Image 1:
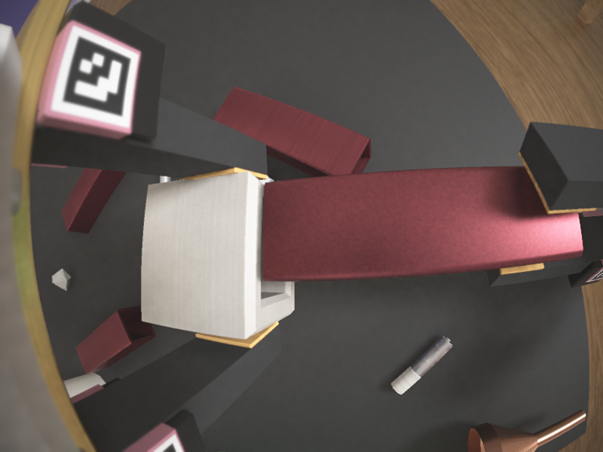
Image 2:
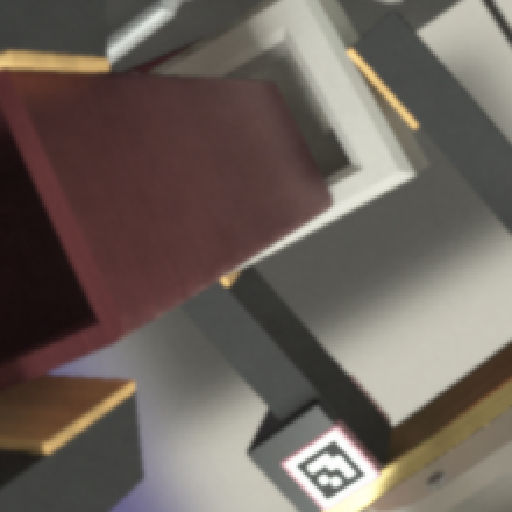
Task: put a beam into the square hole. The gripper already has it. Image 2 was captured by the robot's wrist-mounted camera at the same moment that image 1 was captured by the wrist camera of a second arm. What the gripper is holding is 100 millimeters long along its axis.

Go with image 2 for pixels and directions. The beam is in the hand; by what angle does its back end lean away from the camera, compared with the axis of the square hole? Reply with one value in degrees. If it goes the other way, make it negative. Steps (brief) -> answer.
If it were straight, the beam would be seen about 17° from end-on
It's seen about 18° from end-on
Its back end leans 18 - 17 = 1° away from the camera, so its tip points toward the camera
Answer: 1
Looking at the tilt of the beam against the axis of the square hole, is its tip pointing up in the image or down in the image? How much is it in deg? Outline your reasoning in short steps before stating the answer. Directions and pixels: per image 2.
Tip at (243, 172)
50 mm back along its center line: (148, 200)
If it were straight, that would be at (153, 191)
The difference has a component of 7.9 px down in the image
At about 6.4 px/mm, that's 7.9 / 6.4 = 1.2 mm
Its back end leans asin(1.2 / 50) = 1° that way, so its tip points up in the image
Answer: Up, 1°
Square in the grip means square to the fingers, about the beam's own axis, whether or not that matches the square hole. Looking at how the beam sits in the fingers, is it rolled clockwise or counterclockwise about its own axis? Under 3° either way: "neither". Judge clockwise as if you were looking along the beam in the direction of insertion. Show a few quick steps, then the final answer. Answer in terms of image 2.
Across its tip, its midline runs from (213, 109) to (274, 236)
Square in the fingers, that would run from (238, 101) to (248, 242)
So it's rolled about 23° counterclockwise
Answer: Counterclockwise
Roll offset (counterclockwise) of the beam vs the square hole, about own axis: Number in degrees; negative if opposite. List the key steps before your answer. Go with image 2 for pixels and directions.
Across its tip, its midline runs from (213, 109) to (274, 236)
Matched to the square hole, that would run from (210, 110) to (277, 235)
So it's rolled about 2° clockwise
Answer: -2
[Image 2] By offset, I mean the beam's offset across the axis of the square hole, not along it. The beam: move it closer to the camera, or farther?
Closer
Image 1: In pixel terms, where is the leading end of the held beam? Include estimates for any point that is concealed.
(279, 237)
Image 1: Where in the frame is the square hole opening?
(278, 254)
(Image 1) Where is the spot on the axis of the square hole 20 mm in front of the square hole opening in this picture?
(334, 253)
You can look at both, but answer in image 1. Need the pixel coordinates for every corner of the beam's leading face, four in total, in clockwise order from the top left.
(264, 180), (291, 206), (292, 281), (262, 281)
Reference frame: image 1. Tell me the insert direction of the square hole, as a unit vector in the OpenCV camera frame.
[-0.98, 0.03, 0.22]
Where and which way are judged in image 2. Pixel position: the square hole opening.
(255, 135)
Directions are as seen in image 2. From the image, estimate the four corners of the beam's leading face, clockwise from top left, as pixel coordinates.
(155, 140), (273, 76), (337, 206), (215, 264)
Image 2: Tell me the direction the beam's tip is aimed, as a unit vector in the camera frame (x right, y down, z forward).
[0.33, -0.05, 0.94]
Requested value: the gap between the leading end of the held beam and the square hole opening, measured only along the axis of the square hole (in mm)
2.2 mm
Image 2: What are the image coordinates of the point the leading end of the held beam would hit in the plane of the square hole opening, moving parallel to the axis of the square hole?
(246, 172)
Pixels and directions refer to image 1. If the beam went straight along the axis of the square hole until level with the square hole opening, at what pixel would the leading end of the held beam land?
(273, 237)
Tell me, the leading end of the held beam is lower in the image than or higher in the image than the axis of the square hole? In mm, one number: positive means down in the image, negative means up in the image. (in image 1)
-5.9
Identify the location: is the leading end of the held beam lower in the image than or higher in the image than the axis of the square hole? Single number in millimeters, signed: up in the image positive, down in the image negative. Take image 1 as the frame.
5.9
